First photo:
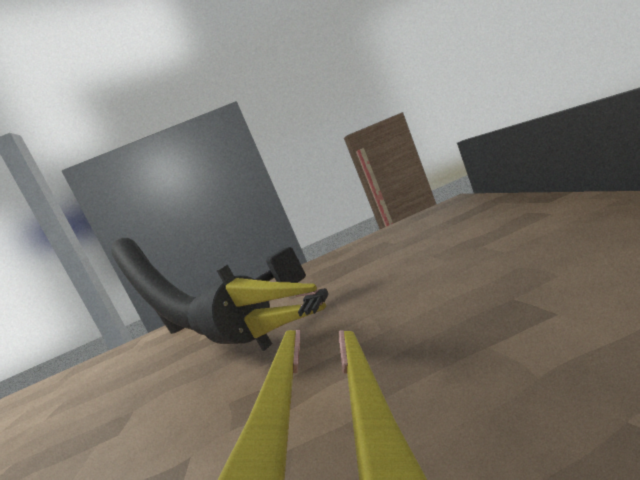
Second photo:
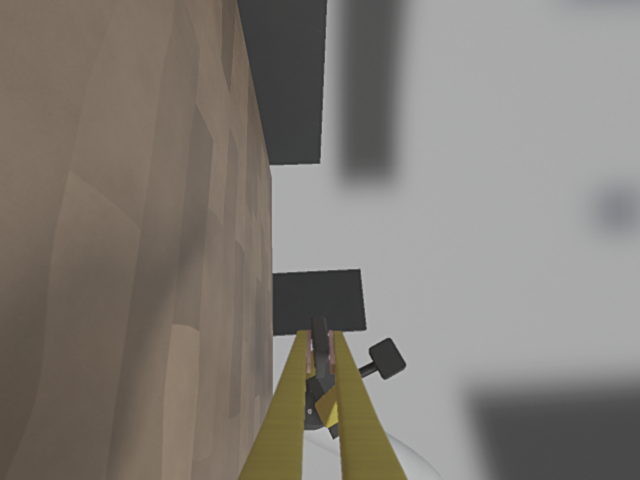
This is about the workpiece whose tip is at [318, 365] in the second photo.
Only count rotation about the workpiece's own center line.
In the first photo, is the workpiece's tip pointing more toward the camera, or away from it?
toward
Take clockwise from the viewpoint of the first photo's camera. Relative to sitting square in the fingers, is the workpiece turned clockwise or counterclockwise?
clockwise
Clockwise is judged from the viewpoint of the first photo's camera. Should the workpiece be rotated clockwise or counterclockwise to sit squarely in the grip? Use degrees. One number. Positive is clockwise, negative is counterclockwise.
-7
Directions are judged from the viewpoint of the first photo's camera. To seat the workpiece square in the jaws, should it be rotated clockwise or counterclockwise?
counterclockwise
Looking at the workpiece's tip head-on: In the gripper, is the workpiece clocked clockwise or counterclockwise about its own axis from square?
clockwise
